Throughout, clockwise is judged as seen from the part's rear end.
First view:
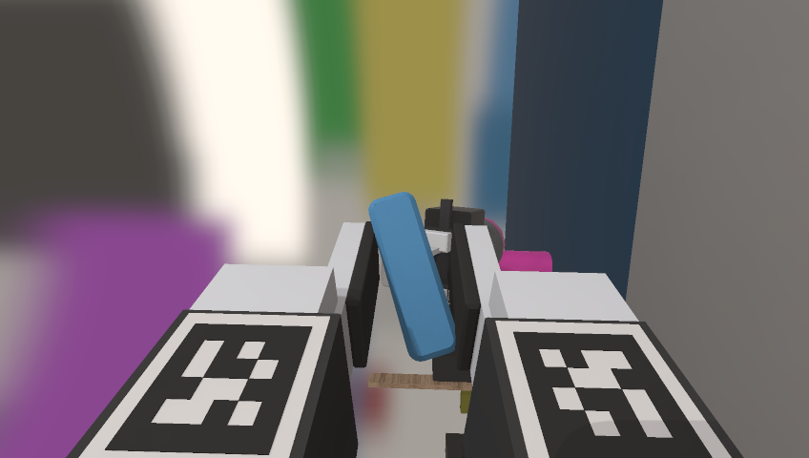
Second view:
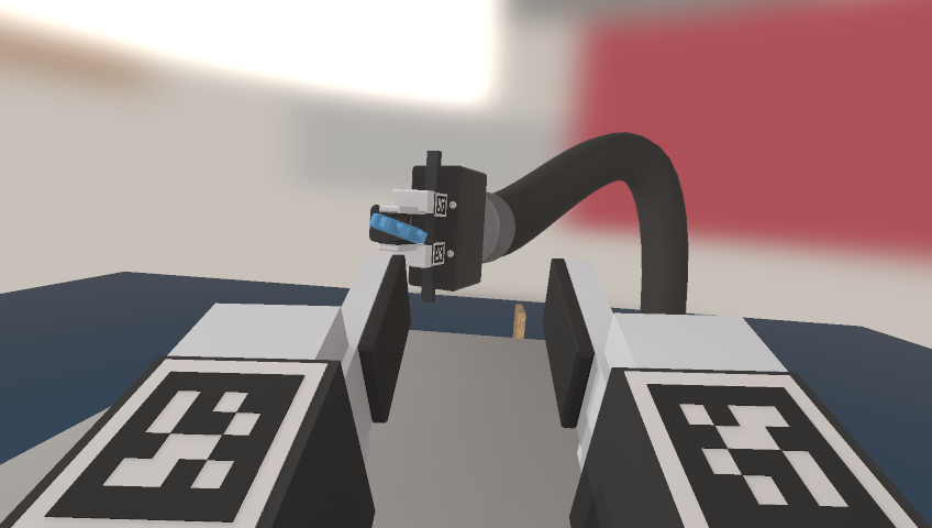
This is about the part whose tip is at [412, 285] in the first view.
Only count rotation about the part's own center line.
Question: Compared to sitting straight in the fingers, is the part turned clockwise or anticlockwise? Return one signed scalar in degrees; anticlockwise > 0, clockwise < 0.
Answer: +18

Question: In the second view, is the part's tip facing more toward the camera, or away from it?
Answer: Toward

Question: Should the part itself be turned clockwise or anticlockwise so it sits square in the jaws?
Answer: Clockwise
